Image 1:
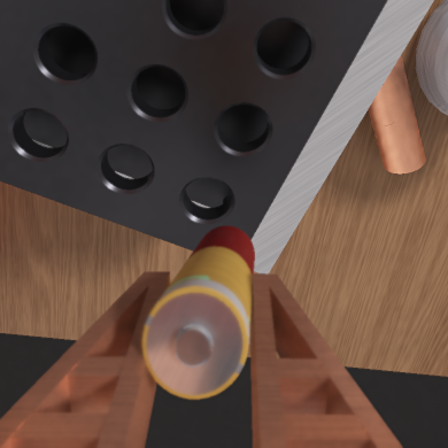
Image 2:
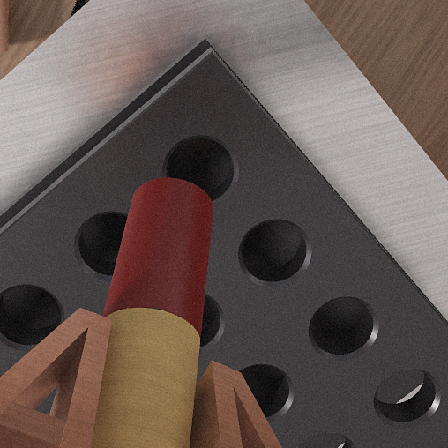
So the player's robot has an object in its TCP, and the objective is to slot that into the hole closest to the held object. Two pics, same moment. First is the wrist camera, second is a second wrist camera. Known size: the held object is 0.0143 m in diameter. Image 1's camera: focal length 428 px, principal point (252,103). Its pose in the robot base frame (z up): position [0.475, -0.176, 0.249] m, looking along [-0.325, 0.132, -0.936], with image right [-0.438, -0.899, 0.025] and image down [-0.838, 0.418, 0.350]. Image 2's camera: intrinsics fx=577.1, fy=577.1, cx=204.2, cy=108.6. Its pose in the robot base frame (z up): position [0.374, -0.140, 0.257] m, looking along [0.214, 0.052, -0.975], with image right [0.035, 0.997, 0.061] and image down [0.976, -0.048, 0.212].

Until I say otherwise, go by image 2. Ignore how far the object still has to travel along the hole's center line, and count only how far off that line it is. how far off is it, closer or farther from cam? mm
closer, 2.8 mm

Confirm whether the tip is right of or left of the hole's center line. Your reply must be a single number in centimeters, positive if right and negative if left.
-0.59

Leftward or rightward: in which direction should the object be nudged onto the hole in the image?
Rightward

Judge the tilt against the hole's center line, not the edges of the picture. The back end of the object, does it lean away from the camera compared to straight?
Yes
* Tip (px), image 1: (226,254)
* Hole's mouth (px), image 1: (207,200)
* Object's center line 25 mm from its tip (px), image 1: (215,285)
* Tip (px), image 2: (172,205)
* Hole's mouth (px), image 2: (200,172)
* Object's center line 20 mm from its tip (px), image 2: (154,307)
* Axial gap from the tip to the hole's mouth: 2.45 cm
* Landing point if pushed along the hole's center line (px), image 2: (172,162)
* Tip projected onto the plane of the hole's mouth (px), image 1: (228,199)

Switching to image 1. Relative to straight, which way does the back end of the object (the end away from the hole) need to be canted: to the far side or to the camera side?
Far side

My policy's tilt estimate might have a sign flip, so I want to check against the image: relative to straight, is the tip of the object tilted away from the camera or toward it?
The tip is tilted away from the camera.
